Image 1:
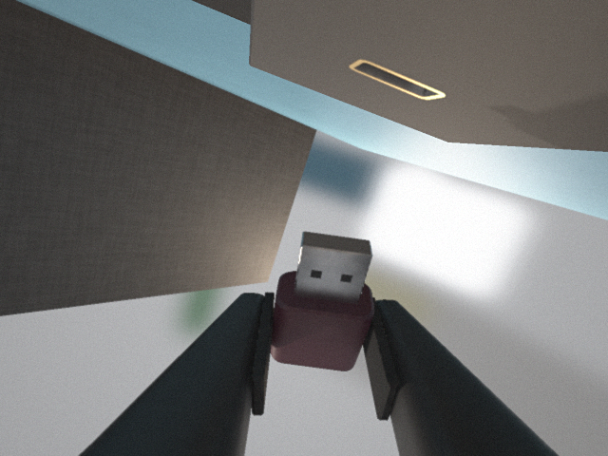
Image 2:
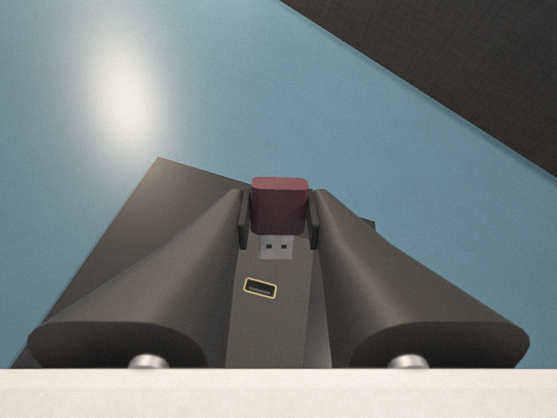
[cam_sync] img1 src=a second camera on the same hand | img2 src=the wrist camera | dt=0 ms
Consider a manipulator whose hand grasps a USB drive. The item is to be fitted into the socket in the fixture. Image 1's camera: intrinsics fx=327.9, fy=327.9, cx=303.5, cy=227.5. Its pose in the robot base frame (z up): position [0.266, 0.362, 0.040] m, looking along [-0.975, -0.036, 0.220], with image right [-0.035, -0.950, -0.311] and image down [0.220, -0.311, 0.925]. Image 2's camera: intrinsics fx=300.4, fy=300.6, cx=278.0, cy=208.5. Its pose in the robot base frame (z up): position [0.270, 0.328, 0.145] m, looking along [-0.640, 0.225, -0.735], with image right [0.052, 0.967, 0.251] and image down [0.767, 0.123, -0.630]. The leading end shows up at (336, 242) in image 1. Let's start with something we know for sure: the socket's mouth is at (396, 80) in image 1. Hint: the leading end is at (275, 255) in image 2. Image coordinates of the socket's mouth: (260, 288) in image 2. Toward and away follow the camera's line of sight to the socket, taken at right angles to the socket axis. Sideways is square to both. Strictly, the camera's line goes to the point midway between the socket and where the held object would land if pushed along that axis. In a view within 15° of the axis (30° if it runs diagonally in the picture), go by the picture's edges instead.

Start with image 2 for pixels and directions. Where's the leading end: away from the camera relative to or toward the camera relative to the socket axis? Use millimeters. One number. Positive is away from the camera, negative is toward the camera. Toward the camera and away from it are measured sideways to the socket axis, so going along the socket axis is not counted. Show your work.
Image 2: leading end at (275, 255), socket at (260, 288)
Image 1: leading end at (336, 242), socket at (396, 80)
Let g be the gap along the axis, d the offset away from image 2's camera, and s the offset to the right in image 2
s ≈ -0.1 mm
In image 2 it looks 12.7 mm out along the axis: 0.47 g + 0.88 d = 12.7
In image 1 it looks 25.9 mm out along the axis: 0.97 g + 0.21 d - 0.14 s = 25.9
Solving: g = 26.6 mm, d = 0.2 mm
Final answer: 0.2

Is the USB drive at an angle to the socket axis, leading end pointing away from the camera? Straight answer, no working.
No

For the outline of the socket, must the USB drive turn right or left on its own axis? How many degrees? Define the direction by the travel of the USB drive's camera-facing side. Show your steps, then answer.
Across its leading end, its midline runs from (259, 255) to (291, 255)
Matched to the socket, that would run from (259, 254) to (291, 257)
So it's rolled about 9° right
Final answer: 9° left

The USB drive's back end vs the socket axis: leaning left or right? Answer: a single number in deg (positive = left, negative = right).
17
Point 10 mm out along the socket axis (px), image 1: (372, 146)
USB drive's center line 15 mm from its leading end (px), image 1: (323, 302)
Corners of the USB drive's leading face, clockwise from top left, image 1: (302, 230), (370, 239), (373, 255), (300, 245)
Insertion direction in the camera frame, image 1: [0.31, -0.92, -0.22]
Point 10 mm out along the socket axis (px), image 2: (265, 277)
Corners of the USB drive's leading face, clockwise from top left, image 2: (259, 252), (290, 252), (292, 259), (259, 259)
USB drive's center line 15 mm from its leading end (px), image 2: (277, 220)
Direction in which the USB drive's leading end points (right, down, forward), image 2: [-0.06, 0.88, 0.47]
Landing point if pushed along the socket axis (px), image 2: (260, 287)
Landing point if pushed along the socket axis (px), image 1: (395, 81)
